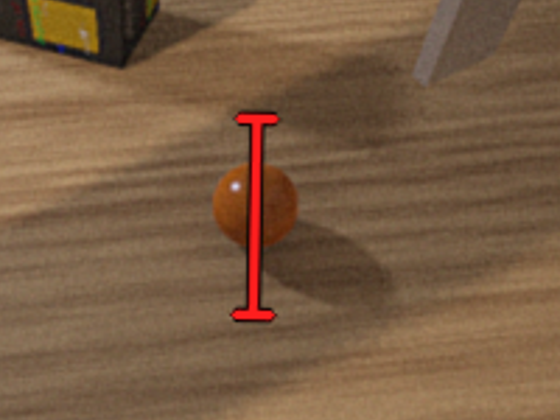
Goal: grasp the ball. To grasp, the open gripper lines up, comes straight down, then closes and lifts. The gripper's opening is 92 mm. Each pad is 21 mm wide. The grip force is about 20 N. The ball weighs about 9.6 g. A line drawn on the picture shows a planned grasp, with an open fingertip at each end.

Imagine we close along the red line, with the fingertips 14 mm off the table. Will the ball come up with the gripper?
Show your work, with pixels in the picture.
Open fingertips: (253, 314) and (257, 118)
Way in: clear.
The fingers overlap it by 17 mm from their tips.
Width at the pads: 30 mm
Once gripped, the pads press on it head-on.
Weight: about 9.6 g
Center of mass: (255, 205), 1 mm horizontally from the middle of where it's gripped
The pads can hold that.
Answer: Yes.
